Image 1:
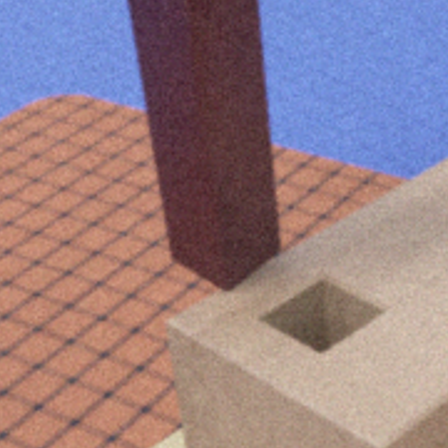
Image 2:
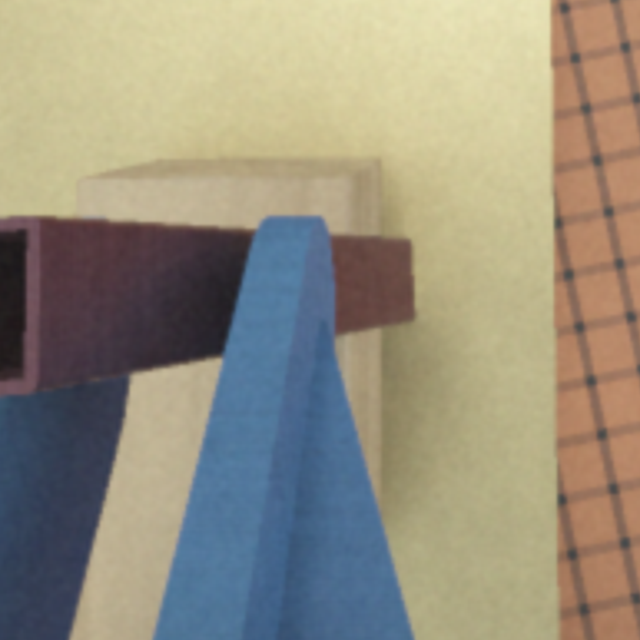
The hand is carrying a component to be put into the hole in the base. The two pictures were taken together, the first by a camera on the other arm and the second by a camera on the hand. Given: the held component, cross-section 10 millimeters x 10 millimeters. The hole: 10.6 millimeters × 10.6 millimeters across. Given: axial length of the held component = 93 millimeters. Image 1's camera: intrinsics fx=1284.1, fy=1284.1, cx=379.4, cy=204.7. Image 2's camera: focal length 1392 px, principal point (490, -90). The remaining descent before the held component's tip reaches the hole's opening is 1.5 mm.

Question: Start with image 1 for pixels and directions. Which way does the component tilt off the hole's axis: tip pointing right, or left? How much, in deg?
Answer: 0.3 deg left
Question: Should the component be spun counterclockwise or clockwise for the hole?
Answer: Clockwise
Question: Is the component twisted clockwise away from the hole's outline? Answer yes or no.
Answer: No
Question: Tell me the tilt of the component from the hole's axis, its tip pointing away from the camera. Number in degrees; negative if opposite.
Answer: 11.8
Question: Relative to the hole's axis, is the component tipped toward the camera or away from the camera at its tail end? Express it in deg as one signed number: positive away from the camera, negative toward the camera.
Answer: -11.8
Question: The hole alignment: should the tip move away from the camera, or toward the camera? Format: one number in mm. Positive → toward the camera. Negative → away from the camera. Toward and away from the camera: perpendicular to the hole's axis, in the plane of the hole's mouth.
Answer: 12
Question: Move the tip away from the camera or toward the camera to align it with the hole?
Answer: toward
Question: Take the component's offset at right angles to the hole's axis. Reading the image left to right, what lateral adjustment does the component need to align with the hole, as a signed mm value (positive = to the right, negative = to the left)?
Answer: +10 mm
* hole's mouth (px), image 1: (321, 311)
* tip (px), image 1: (226, 252)
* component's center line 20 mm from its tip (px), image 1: (209, 125)
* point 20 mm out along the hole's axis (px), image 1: (308, 159)
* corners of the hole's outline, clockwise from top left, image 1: (256, 314), (321, 275), (386, 307), (321, 350)
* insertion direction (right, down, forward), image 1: [0.05, 0.86, 0.51]
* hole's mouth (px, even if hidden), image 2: (243, 282)
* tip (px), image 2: (374, 282)
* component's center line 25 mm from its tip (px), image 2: (312, 285)
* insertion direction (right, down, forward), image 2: [0.02, 0.12, 0.99]
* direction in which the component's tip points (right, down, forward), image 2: [0.18, 0.24, 0.95]
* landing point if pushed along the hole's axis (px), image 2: (375, 280)
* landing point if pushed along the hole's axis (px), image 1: (227, 263)
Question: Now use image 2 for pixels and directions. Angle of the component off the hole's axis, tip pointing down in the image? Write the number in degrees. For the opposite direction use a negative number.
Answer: 7.2
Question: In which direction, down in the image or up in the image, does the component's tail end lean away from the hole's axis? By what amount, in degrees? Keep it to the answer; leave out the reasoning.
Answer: 7.2 deg up
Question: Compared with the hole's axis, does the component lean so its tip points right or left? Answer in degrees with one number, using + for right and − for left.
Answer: 9.3
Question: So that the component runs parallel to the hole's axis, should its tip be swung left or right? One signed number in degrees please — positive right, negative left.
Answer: -9.3
